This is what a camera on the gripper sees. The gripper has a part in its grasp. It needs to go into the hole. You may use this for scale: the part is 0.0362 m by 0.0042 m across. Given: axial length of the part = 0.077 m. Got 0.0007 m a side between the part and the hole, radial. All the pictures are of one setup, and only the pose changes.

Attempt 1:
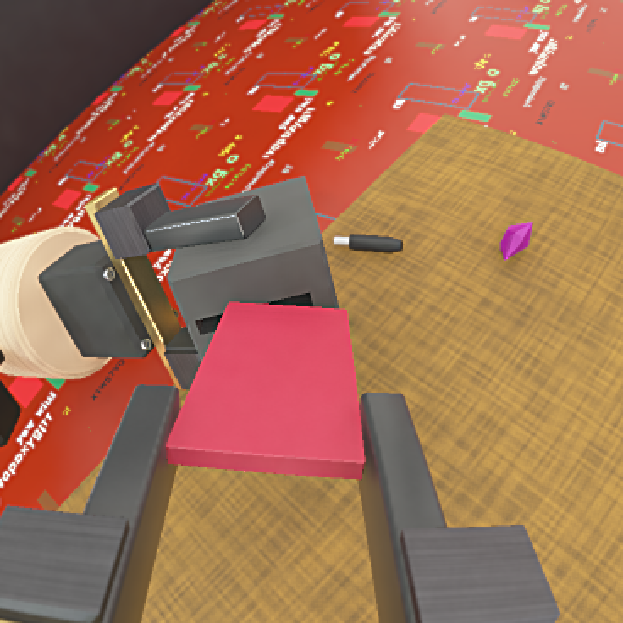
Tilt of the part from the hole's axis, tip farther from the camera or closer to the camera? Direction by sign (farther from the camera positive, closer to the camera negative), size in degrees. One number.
10

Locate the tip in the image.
[287, 311]

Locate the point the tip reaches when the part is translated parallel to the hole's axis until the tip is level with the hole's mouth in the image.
[286, 306]

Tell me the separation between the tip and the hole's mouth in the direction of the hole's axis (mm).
3 mm

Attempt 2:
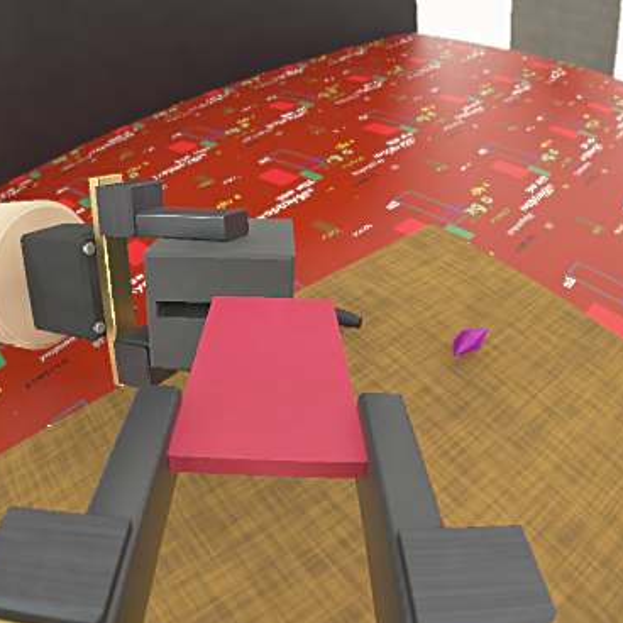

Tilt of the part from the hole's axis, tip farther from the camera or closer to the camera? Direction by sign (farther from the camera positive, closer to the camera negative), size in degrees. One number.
-3

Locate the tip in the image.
[272, 303]

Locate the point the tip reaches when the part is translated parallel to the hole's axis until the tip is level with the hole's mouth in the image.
[273, 293]

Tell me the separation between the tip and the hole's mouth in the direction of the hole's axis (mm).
10 mm

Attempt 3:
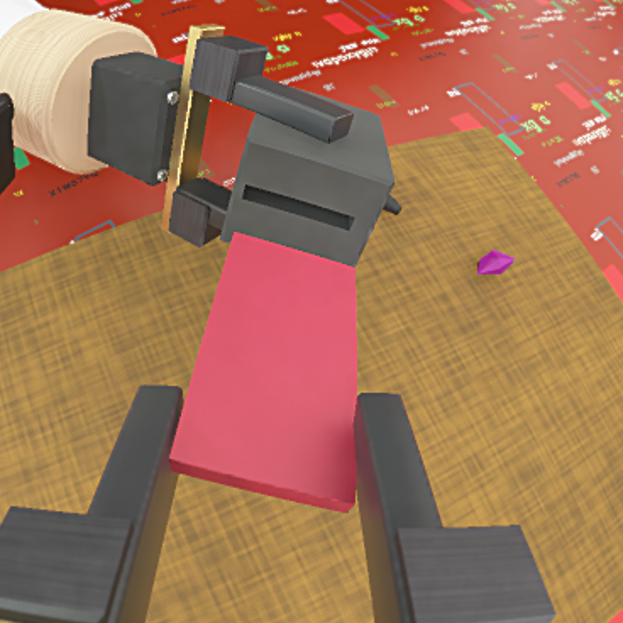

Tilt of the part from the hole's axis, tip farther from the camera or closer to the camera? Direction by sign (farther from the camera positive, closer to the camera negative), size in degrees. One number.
0

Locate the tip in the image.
[293, 254]

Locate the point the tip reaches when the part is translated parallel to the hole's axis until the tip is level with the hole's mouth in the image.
[299, 206]

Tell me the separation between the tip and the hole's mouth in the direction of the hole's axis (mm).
29 mm

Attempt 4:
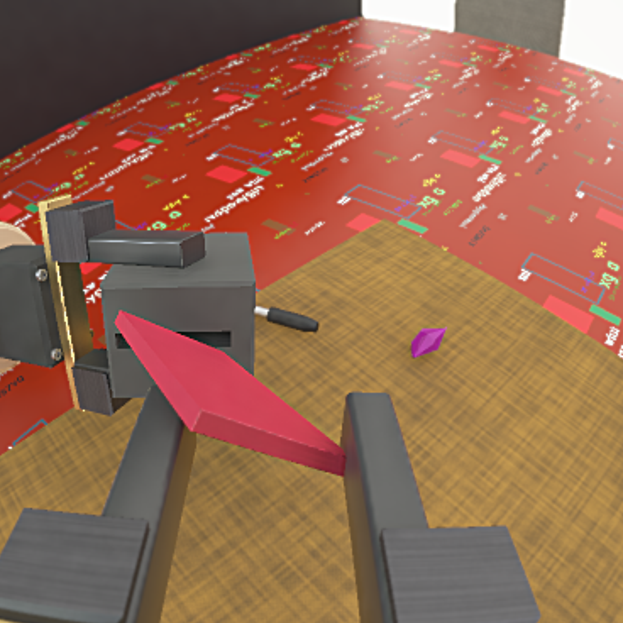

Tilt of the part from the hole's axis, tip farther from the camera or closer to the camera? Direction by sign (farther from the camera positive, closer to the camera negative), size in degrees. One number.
13

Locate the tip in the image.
[170, 337]

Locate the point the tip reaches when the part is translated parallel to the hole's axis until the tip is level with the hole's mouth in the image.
[172, 327]

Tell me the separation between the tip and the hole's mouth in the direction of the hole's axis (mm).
8 mm
